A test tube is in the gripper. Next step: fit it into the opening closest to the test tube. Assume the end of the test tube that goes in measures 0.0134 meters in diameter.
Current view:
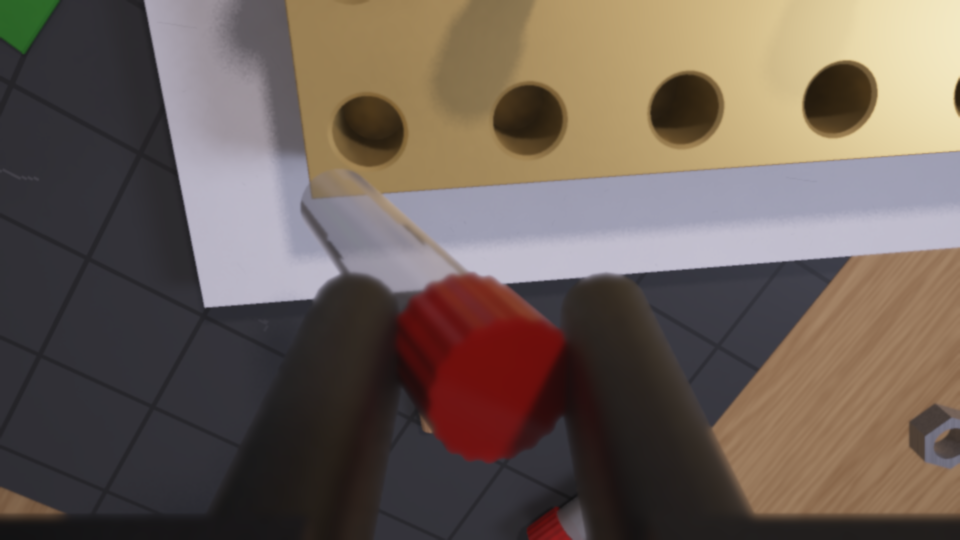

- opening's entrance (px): [368, 132]
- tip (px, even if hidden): [336, 204]
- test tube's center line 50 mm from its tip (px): [431, 309]
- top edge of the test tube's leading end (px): [334, 171]
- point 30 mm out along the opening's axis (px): [359, 163]
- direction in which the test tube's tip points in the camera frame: [-0.39, -0.34, 0.86]
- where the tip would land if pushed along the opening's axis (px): [353, 154]
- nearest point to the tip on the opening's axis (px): [355, 177]
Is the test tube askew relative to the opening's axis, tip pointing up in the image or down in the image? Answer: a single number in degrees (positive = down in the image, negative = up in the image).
0
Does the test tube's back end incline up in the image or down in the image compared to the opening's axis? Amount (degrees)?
0 degrees
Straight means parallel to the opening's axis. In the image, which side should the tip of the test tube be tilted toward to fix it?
Right
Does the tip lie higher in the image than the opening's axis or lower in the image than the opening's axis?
lower
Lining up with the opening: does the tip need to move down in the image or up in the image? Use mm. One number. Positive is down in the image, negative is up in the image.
-4.9
